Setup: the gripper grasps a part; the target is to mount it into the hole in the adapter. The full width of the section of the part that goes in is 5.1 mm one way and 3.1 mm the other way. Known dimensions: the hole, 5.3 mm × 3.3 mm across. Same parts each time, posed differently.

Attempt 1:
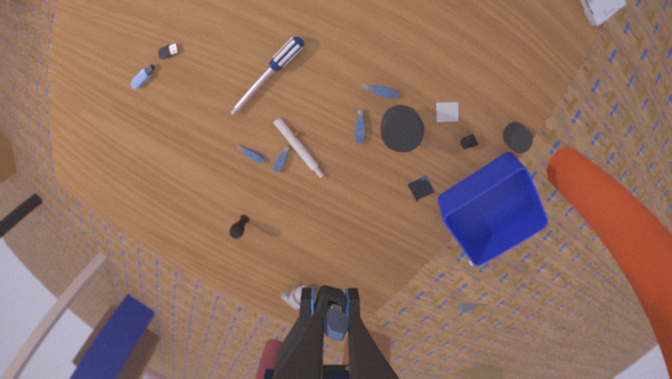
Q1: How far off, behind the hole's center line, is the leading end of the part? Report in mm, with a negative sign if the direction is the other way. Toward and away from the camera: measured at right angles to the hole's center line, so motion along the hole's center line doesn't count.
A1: -2
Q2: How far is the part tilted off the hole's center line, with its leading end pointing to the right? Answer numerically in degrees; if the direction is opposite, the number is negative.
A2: 6
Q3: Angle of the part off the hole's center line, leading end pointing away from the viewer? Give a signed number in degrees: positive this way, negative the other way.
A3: 6

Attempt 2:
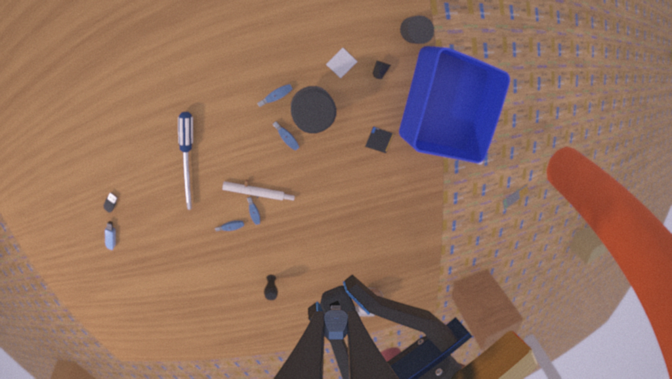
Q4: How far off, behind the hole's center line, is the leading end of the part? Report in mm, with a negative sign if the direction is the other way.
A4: 1
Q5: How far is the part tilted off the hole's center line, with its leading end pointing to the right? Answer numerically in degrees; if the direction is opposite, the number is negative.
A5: 0
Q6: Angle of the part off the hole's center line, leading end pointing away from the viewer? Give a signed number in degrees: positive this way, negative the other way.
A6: 0
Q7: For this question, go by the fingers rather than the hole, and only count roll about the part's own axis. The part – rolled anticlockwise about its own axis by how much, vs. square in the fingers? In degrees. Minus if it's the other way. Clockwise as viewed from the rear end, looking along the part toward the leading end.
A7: 0
